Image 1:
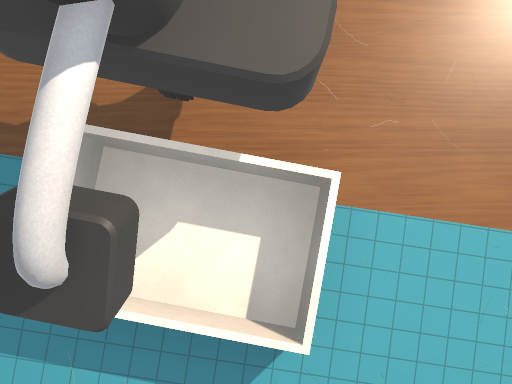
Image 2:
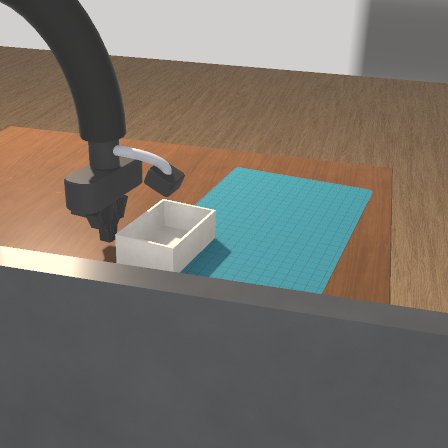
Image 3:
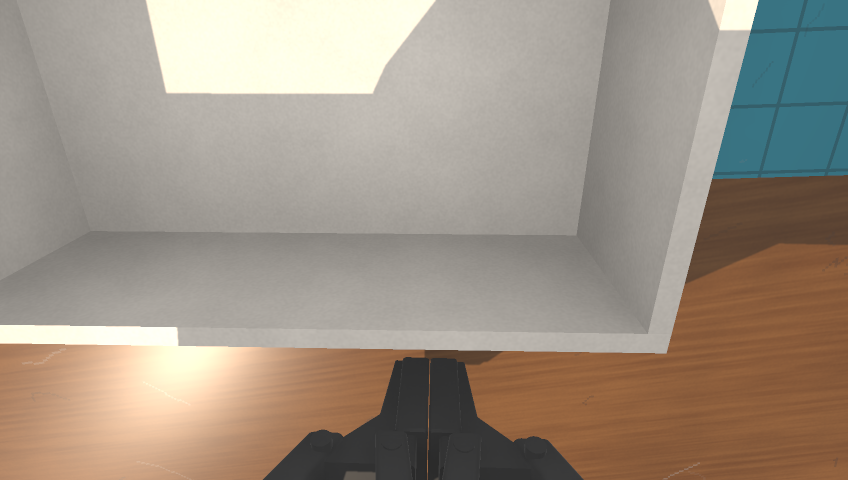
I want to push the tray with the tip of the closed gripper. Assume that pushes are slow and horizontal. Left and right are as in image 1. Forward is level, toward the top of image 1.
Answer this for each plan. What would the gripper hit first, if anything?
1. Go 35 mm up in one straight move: Nothing
